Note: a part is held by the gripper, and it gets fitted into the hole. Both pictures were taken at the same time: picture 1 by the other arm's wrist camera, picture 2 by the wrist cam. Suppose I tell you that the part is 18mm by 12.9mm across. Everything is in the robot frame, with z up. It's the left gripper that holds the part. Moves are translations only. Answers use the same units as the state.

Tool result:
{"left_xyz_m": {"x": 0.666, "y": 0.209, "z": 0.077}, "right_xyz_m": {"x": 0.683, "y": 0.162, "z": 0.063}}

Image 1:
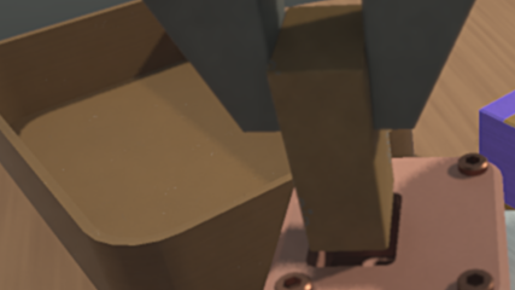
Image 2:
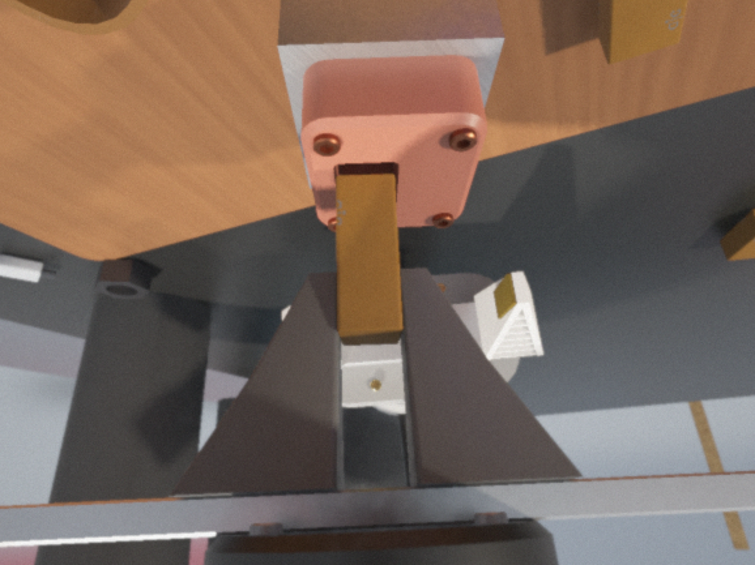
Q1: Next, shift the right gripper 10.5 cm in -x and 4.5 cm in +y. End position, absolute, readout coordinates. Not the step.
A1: {"x": 0.578, "y": 0.207, "z": 0.063}
